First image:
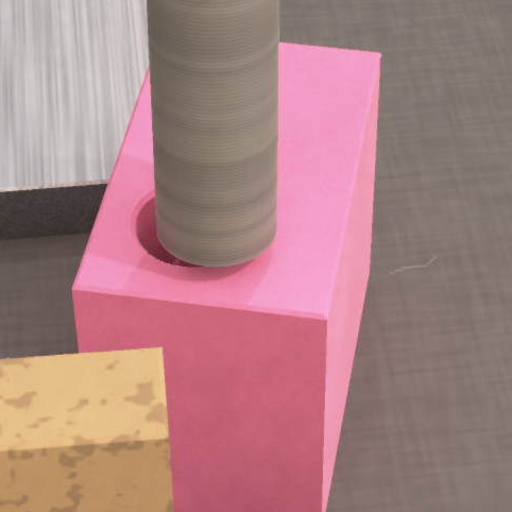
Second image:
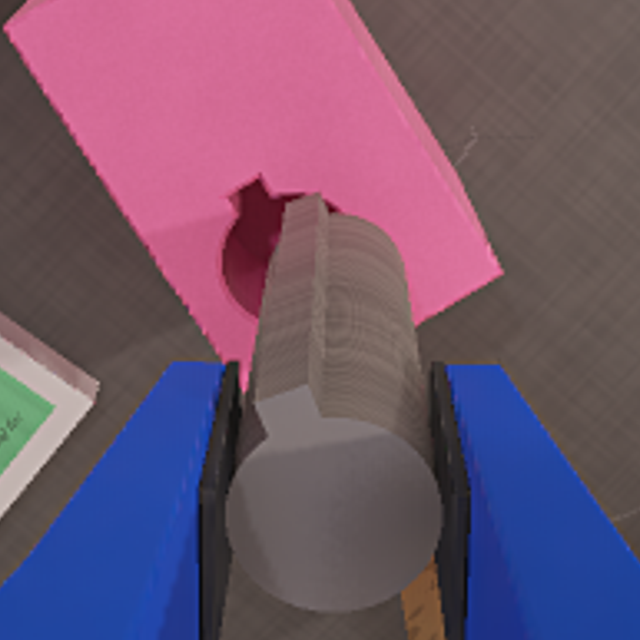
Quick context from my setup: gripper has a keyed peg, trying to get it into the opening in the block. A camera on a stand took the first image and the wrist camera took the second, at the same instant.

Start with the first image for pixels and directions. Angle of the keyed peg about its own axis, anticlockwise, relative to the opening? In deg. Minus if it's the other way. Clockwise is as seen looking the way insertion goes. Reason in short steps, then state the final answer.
Across its leading end, its midline runs from [161, 215] to [273, 241]
Matched to the opening, that would run from [158, 221] to [275, 234]
So it's rolled about 10° clockwise
Answer: -10
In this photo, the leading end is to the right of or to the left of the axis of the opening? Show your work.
Leading end at [216, 228], opening at [194, 221]
Gap along the axis ≈ 3.5 mm
Pushed straight in, it lands at [217, 243]
Its miss has a component of 21.5 px to the right
Scale that way ≈ 6.07 px/mm
Offset = 21.5 / 6.07 = 3.5 mm
Answer: Right
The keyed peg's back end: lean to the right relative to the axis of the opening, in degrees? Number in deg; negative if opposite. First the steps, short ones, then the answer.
Leading end at [216, 228]
30 mm back along its center line: [214, 74]
If it were straight, that would be at [212, 84]
The difference has a component of 2.4 px to the right
At about 6.61 px/mm, that's 2.4 / 6.61 = 0.4 mm
Its back end leans asin(0.4 / 30) = 1° that way, so its leading end points to the left
Answer: 1
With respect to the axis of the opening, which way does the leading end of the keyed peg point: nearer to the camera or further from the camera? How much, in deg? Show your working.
Leading end at [216, 228]
30 mm back along its center line: [214, 74]
If it were straight, that would be at [212, 84]
The difference has a component of 10.4 px further from the camera
At about 4.19 px/mm, that's 10.4 / 4.19 = 2.5 mm
Its back end leans asin(2.5 / 30) = 5° that way, so its leading end points nearer to the camera
Answer: 5° nearer
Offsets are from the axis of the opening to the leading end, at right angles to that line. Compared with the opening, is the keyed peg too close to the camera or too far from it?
Too close
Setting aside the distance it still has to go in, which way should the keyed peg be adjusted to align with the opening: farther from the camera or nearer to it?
Farther
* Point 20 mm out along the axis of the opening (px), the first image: [190, 129]
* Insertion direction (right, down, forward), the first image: [0.00, 0.71, 0.70]
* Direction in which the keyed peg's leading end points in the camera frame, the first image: [-0.01, 0.77, 0.64]
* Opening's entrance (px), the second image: [291, 263]
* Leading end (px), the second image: [336, 280]
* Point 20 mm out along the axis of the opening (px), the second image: [294, 310]
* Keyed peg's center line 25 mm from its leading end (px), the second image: [336, 330]
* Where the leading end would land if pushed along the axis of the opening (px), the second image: [335, 272]
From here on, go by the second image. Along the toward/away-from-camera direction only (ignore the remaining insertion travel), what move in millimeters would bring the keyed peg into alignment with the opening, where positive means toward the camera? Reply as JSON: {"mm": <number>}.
{"mm": 2.0}
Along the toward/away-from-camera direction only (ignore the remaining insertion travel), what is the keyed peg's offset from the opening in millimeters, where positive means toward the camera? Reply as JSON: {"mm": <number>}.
{"mm": -2.0}
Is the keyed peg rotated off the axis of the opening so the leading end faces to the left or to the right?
Right
